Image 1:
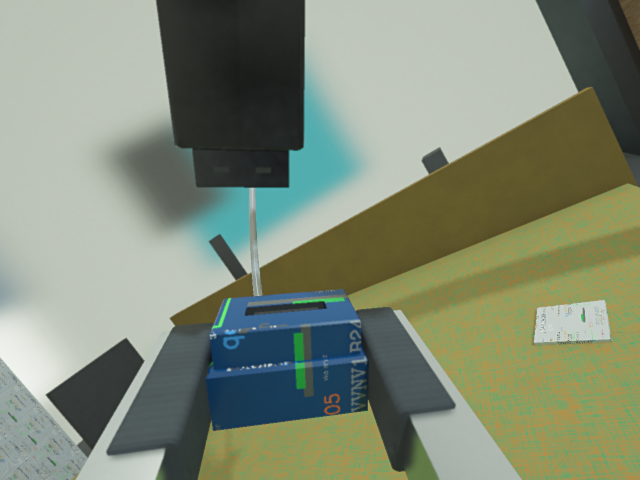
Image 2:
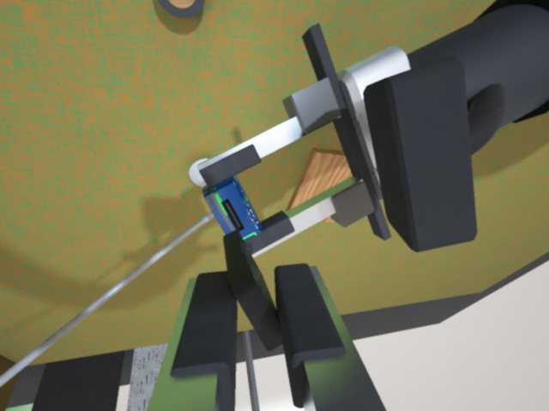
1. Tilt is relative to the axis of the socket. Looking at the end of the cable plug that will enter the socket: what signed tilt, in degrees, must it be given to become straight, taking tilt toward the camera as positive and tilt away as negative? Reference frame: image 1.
6°

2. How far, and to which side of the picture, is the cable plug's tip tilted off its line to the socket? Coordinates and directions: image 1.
2° to the left

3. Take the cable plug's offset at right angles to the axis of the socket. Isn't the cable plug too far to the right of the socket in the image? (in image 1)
No

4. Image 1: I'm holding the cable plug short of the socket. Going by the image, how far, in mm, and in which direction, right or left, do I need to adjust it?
7.3 mm, right

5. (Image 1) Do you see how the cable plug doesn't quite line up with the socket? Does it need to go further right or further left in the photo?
It needs to go further right.
